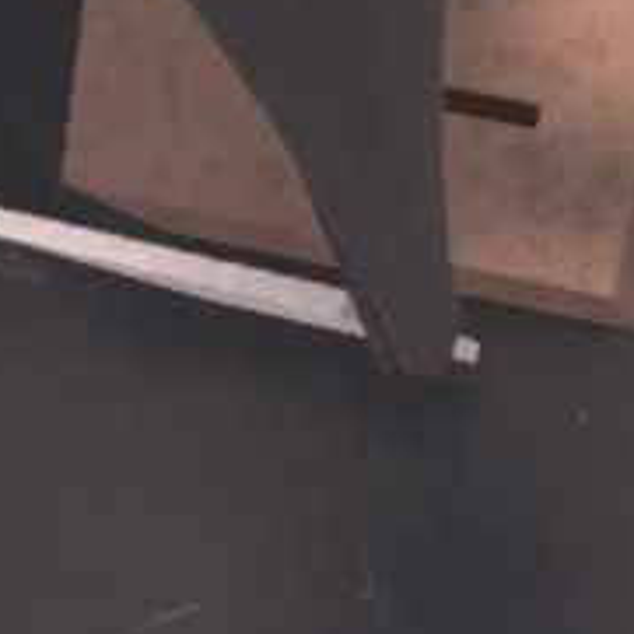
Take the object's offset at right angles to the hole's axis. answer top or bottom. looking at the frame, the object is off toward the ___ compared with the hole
bottom
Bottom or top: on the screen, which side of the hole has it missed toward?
bottom
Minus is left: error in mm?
-7.6 mm
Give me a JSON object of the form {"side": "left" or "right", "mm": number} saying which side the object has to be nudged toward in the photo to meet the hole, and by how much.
{"side": "right", "mm": 7.6}
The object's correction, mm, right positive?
7.6 mm
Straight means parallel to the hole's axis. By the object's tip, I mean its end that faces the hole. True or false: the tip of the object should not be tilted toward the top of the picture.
True
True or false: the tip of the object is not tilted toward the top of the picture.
False
